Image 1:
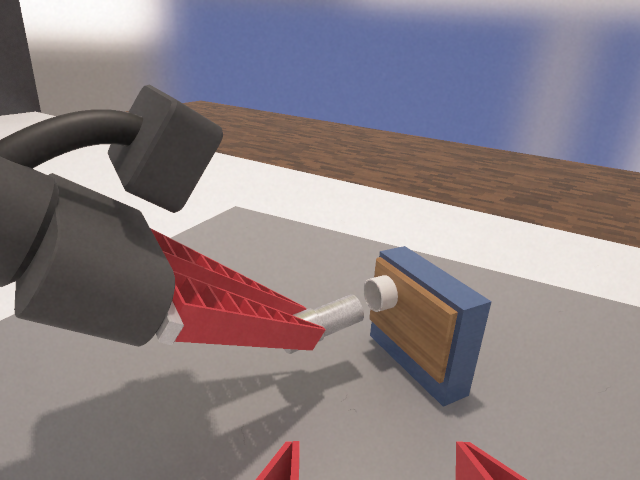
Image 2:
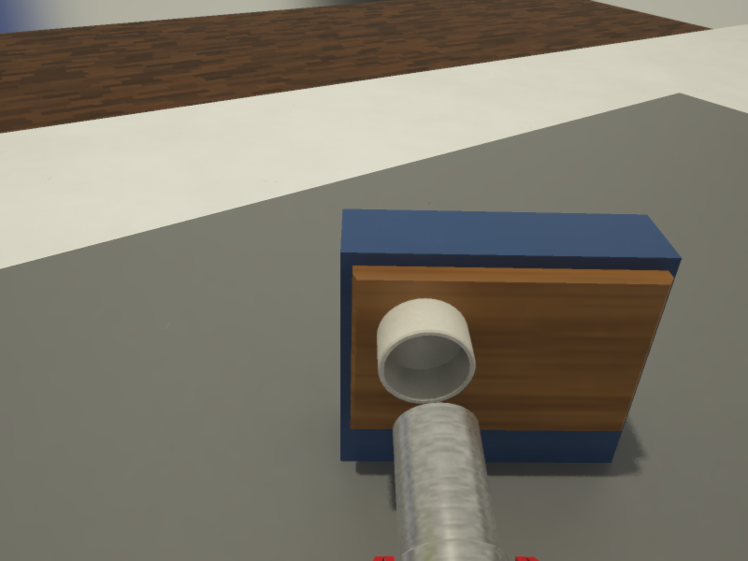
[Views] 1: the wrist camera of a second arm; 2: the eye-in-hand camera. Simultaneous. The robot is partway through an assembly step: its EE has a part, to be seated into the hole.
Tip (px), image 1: [356, 307]
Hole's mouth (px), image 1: [372, 295]
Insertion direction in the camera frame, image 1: [0.87, -0.16, 0.46]
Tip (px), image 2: [435, 429]
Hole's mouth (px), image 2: [426, 369]
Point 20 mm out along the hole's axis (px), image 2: [436, 441]
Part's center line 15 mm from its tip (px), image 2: [443, 498]
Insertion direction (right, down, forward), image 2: [-0.02, -0.55, 0.83]
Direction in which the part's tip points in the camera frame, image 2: [-0.02, -0.66, 0.75]
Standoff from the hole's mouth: 12.3 mm
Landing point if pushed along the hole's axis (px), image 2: [430, 386]
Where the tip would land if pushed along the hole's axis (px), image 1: [372, 303]

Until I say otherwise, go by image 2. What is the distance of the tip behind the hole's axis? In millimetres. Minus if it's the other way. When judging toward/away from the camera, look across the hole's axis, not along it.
+5.1

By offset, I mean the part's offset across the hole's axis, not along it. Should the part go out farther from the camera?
No

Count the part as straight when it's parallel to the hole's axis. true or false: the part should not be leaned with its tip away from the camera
false

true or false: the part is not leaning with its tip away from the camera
true

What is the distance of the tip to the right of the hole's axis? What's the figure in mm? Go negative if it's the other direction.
+0.2

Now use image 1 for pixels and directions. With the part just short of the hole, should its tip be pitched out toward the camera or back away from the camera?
Back away from the camera
